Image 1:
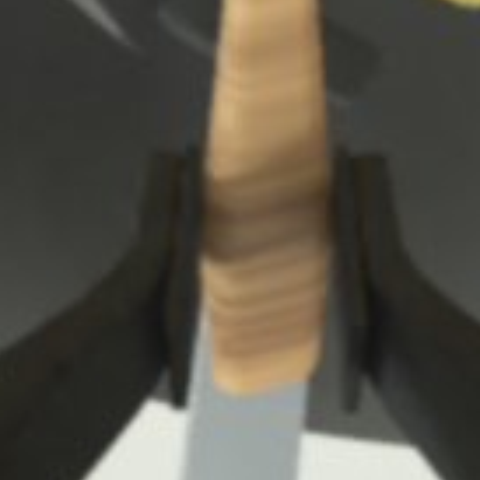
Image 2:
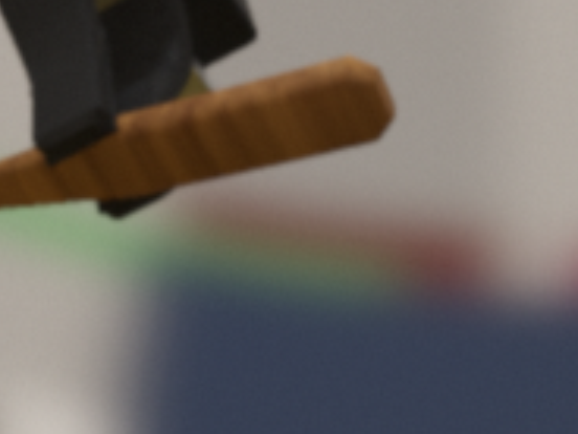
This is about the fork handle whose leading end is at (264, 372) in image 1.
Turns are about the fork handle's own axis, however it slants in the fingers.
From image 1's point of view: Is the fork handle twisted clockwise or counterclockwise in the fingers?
Counterclockwise
